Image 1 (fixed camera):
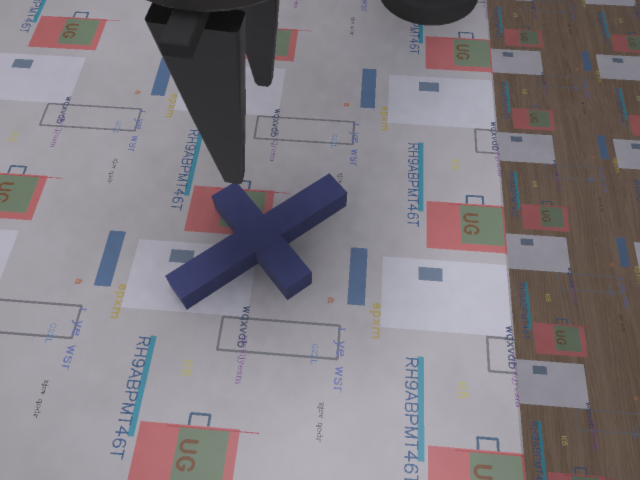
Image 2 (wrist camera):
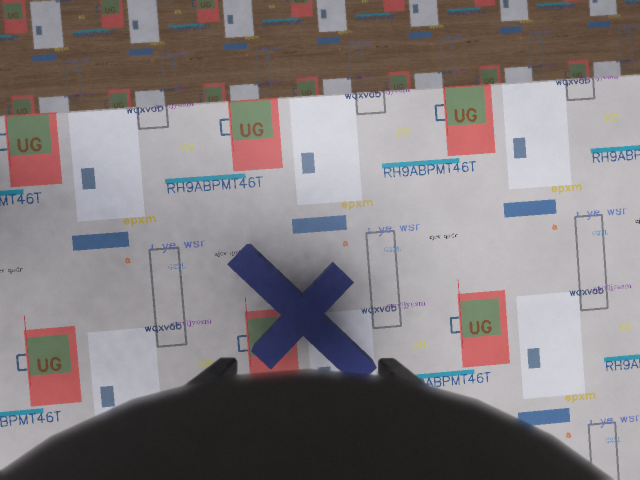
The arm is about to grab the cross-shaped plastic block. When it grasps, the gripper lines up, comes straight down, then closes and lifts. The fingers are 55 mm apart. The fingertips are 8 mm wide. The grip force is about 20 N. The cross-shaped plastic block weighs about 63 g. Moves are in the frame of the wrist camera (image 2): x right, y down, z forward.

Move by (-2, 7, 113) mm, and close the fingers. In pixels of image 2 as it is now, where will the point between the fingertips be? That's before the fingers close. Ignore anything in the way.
(310, 318)

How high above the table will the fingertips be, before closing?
16 mm

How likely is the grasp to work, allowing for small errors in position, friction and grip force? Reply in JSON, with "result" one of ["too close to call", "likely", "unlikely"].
{"result": "too close to call"}

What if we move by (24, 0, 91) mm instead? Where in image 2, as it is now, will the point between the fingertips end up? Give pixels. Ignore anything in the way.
(348, 314)

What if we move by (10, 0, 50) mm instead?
(330, 332)
